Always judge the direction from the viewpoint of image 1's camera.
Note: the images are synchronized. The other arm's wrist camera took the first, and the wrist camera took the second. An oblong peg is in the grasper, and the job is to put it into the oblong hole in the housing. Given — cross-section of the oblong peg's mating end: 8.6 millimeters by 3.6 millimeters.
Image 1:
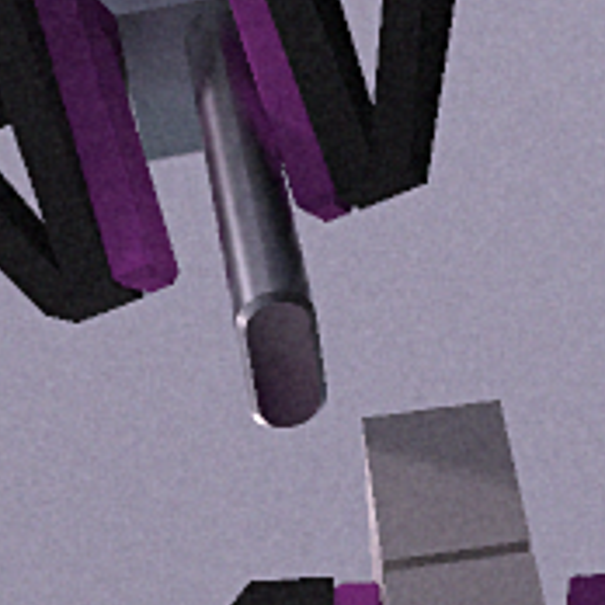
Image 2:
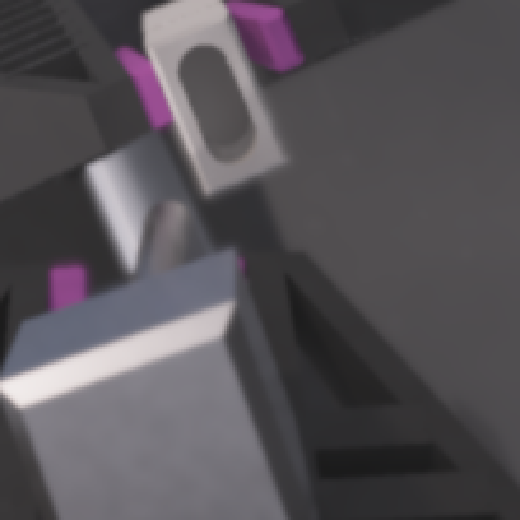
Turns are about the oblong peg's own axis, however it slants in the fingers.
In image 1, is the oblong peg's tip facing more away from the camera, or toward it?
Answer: toward
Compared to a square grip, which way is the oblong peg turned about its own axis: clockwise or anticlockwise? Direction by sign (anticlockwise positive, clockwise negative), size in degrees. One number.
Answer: -17
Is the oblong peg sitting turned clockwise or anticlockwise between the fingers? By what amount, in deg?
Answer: clockwise, 17 degrees
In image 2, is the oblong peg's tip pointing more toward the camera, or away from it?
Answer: away
